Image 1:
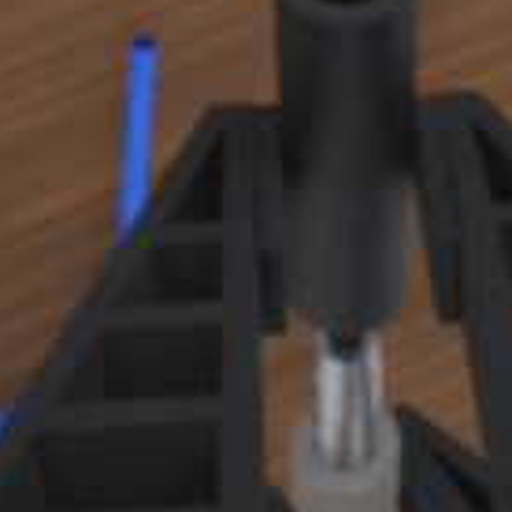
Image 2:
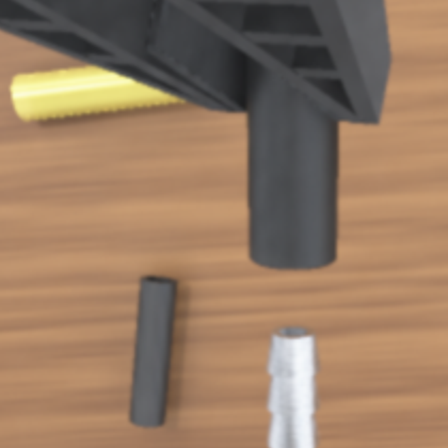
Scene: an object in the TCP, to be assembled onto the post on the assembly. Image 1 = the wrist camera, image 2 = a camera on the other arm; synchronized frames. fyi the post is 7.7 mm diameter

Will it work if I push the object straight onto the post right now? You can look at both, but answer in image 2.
Yes. It's lined up and straight, so slide it straight on.
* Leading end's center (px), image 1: [346, 283]
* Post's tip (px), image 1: [345, 336]
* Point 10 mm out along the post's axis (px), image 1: [346, 284]
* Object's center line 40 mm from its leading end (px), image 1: [346, 25]
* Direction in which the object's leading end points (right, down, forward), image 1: [-0.02, 0.70, 0.71]
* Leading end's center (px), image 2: [293, 258]
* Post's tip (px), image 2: [293, 331]
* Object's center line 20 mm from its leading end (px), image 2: [293, 105]
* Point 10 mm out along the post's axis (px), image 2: [293, 260]
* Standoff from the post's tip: 10 mm
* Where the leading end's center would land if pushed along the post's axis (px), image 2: [292, 332]
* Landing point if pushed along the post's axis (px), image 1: [345, 337]
